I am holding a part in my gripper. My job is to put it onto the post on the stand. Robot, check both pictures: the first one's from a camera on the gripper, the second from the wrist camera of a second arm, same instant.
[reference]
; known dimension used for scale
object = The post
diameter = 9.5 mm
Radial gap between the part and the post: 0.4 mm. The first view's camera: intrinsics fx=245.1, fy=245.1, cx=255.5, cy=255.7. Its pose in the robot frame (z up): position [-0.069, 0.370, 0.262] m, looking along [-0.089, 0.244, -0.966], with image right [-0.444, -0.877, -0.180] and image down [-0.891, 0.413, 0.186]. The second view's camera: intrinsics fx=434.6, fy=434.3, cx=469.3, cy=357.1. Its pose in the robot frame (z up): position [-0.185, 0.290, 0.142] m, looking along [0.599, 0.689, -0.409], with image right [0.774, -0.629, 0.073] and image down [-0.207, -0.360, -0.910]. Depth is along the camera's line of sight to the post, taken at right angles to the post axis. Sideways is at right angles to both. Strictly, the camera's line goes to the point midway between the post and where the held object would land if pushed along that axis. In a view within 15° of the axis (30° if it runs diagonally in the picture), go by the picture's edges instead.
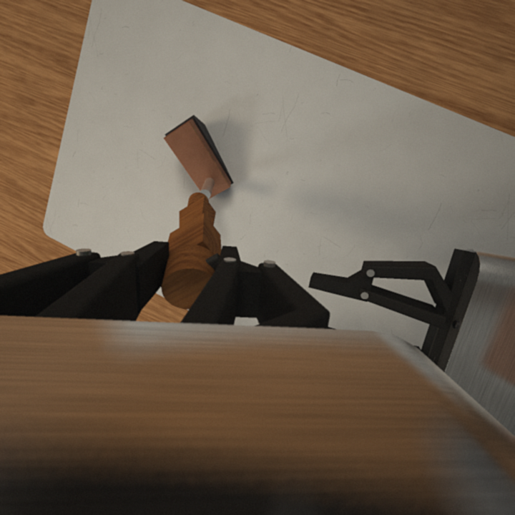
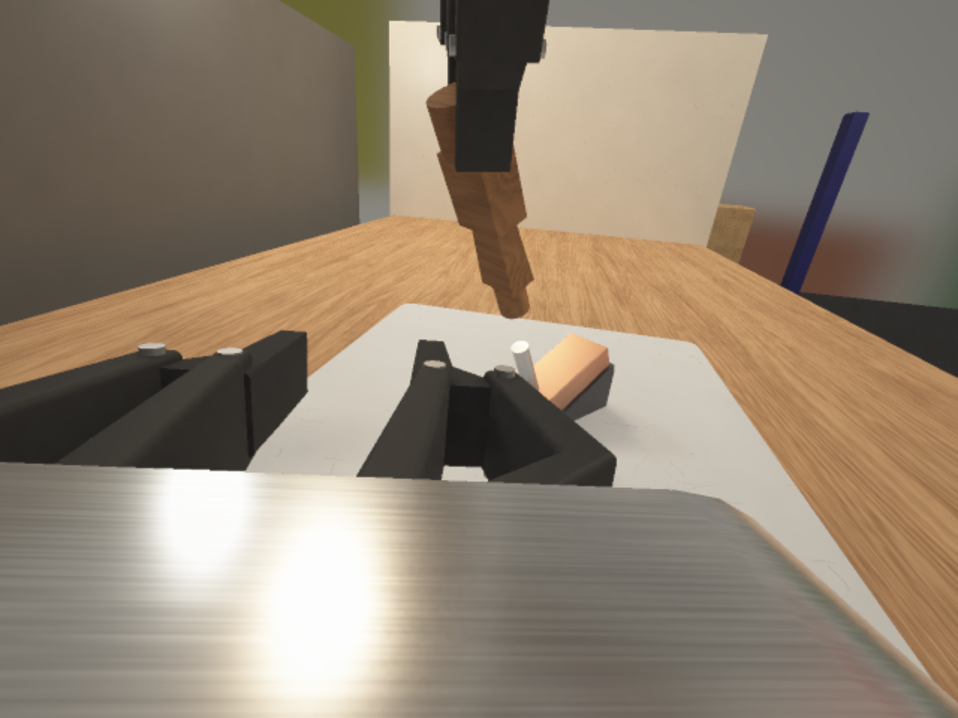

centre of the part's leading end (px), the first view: (198, 201)
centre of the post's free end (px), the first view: (205, 194)
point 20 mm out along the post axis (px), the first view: (201, 203)
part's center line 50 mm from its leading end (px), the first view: (195, 232)
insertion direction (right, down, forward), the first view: [-0.03, -0.56, 0.83]
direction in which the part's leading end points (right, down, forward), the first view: [-0.15, -0.56, 0.81]
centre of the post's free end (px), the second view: (519, 346)
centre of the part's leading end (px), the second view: (514, 308)
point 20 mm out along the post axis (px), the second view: (511, 318)
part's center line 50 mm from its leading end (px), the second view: (493, 224)
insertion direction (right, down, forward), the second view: [0.28, 0.72, 0.63]
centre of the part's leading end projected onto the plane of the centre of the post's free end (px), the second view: (524, 343)
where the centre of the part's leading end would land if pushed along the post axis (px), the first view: (203, 191)
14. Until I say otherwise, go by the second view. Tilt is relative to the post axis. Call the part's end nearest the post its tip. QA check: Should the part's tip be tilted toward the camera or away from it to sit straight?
The tip should be tilted 7° toward the camera.
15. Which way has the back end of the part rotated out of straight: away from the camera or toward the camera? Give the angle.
Toward the camera, 7°
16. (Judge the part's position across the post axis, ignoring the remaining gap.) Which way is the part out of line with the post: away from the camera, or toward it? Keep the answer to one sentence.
It is out of line away from the camera.
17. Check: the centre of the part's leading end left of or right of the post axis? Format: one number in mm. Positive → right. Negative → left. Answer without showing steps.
2.8
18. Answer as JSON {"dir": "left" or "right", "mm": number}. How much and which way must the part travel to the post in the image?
{"dir": "left", "mm": 2.8}
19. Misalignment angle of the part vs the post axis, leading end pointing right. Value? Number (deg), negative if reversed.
0
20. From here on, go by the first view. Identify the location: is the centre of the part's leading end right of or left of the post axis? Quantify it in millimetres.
left, 2.5 mm
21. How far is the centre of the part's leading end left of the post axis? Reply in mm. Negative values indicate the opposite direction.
2.5
